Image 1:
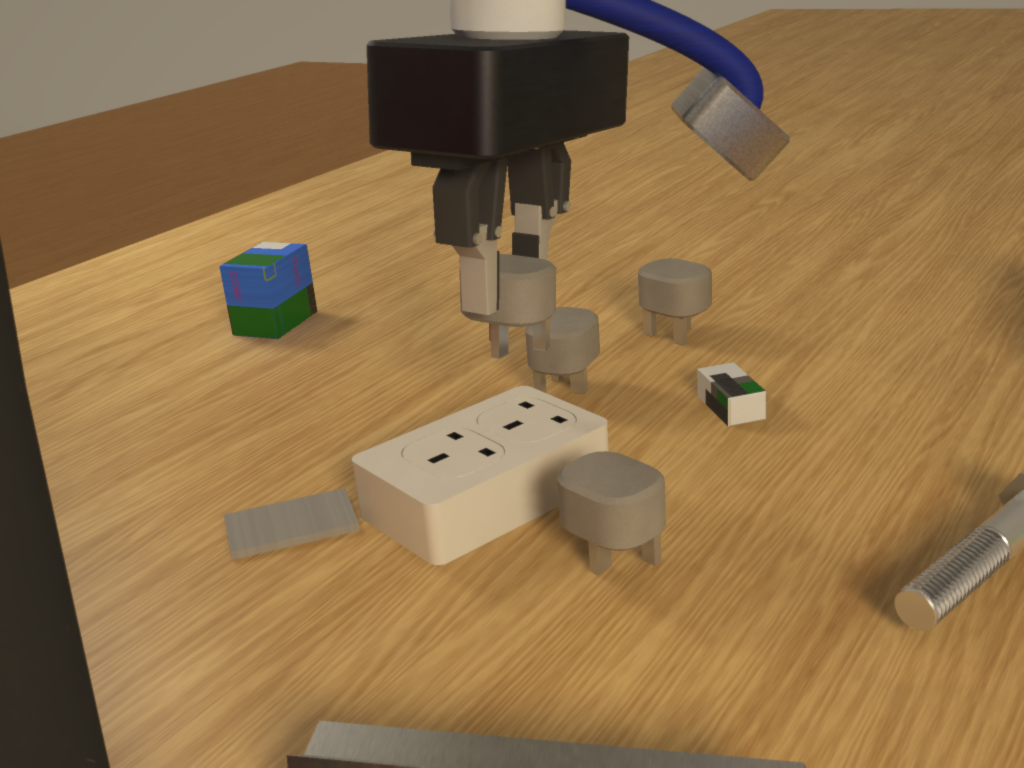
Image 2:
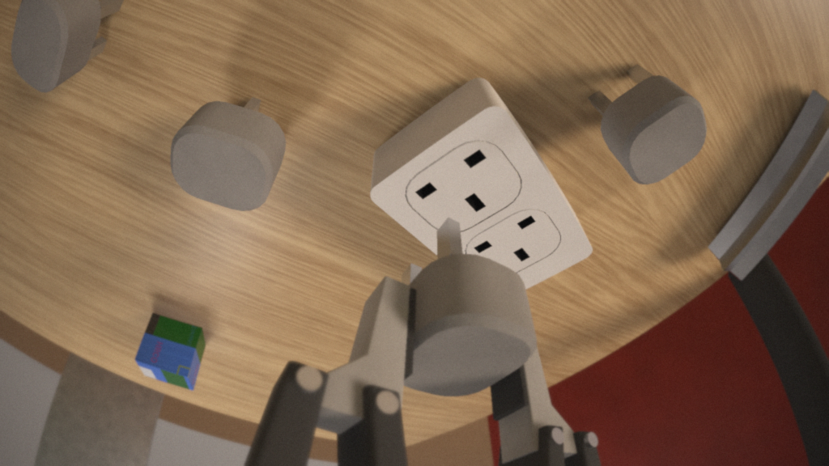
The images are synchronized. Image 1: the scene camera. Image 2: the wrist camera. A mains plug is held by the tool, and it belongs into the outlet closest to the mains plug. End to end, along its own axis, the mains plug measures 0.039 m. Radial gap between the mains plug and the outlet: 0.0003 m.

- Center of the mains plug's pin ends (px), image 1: (508, 351)
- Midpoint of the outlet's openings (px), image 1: (526, 419)
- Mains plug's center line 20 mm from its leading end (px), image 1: (508, 307)
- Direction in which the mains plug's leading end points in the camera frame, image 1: [0.01, 0.94, 0.35]
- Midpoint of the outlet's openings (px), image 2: (464, 191)
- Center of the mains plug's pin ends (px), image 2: (453, 260)
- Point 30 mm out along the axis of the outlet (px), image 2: (477, 249)
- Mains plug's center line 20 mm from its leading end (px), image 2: (457, 308)
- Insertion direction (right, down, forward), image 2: [-0.04, -0.70, 0.72]
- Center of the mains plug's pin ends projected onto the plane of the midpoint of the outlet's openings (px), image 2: (444, 202)
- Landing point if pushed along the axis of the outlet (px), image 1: (513, 413)
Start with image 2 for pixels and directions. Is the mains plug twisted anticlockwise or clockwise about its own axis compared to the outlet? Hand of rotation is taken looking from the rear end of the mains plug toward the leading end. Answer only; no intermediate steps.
Anticlockwise
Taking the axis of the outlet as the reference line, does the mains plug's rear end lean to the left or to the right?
Left
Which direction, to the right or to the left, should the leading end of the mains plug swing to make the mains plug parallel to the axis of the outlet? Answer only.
Left
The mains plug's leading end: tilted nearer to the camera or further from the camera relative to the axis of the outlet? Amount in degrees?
5 deg further
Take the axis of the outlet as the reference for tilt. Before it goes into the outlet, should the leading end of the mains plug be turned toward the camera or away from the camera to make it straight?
toward
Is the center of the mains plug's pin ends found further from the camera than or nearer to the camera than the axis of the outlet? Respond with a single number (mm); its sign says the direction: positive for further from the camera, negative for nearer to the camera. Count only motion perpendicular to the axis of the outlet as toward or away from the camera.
3.6
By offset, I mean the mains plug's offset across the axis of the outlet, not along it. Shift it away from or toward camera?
Toward
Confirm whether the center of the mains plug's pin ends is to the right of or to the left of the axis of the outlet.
Left
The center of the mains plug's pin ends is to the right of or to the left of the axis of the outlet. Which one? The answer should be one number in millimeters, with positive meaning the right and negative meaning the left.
-8.3
